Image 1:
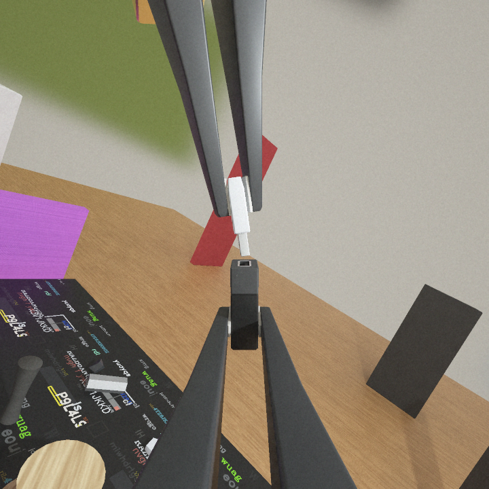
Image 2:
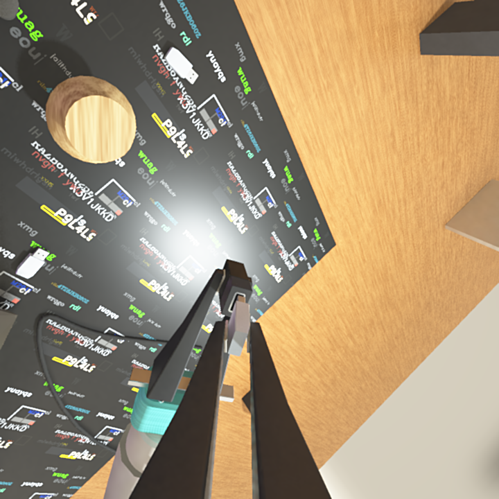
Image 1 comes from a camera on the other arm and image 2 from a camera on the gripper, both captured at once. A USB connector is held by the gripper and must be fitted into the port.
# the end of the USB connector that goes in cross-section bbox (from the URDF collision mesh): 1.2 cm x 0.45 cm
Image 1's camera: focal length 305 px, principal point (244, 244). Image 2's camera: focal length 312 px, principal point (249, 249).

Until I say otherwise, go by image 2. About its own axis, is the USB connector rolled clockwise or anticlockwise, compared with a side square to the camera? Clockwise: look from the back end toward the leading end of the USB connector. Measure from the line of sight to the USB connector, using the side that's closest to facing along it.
clockwise

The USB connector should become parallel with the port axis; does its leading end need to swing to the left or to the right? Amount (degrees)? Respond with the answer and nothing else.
7 degrees left

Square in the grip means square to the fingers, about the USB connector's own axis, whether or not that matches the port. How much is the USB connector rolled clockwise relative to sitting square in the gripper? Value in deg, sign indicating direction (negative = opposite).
15

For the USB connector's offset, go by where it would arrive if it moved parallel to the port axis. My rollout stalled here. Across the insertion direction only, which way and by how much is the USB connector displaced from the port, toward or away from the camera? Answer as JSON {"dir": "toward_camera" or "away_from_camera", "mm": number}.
{"dir": "toward_camera", "mm": 1}

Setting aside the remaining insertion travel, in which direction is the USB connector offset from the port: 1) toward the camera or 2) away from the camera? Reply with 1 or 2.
1

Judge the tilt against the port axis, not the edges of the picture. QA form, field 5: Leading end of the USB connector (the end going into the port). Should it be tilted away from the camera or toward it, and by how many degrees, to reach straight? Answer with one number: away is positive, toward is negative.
-4°
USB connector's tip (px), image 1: (244, 254)
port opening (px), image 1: (244, 263)
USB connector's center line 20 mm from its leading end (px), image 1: (239, 216)
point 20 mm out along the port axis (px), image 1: (244, 225)
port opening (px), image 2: (236, 302)
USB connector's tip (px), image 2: (238, 304)
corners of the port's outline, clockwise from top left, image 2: (236, 293), (244, 295), (237, 312), (229, 310)
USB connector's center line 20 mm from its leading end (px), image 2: (238, 322)
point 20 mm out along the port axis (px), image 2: (240, 321)
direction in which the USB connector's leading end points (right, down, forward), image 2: [-0.02, -0.31, 0.95]
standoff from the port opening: 5 mm
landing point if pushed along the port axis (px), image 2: (238, 300)
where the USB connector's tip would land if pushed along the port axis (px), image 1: (244, 262)

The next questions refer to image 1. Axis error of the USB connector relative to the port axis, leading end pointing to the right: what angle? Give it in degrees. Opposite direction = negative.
8

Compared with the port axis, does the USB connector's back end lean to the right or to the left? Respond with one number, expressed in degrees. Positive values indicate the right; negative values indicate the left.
-8
